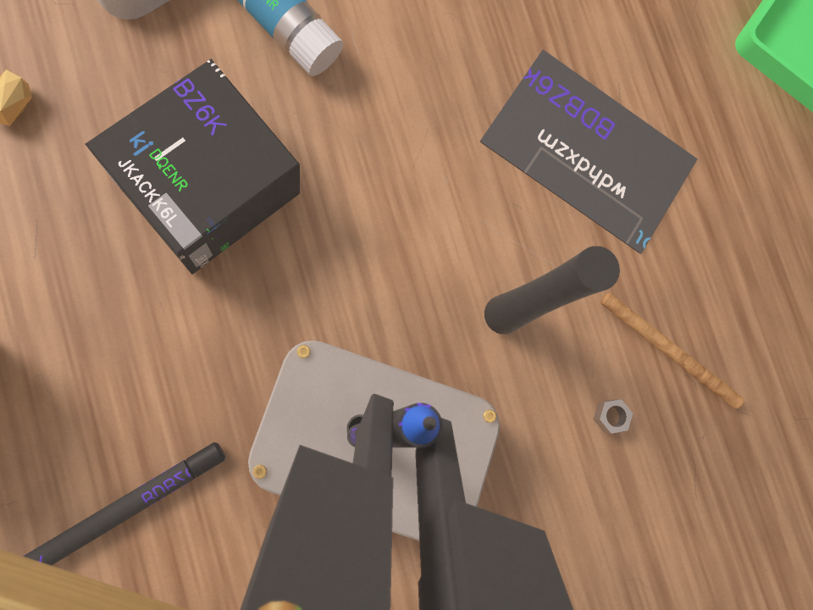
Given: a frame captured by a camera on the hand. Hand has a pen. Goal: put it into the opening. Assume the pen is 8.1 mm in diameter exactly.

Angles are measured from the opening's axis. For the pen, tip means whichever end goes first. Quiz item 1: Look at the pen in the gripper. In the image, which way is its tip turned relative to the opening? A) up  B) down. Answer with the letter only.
B

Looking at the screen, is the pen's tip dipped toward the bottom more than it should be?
Yes

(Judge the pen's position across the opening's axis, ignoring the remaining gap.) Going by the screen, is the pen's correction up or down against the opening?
The correction is up on the screen.

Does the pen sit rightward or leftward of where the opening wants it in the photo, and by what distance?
Leftward, 1.0 mm
